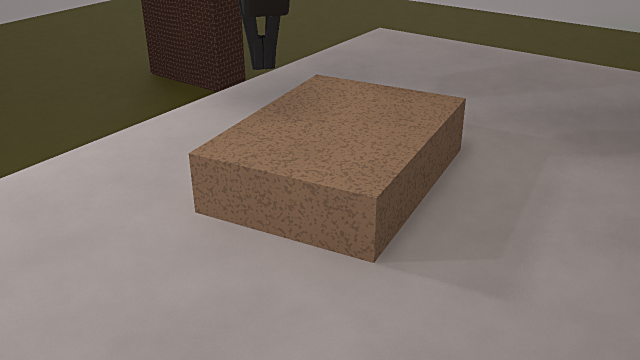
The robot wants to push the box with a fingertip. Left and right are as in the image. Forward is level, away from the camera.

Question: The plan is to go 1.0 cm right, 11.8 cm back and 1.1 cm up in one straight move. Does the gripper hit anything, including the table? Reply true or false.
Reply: false
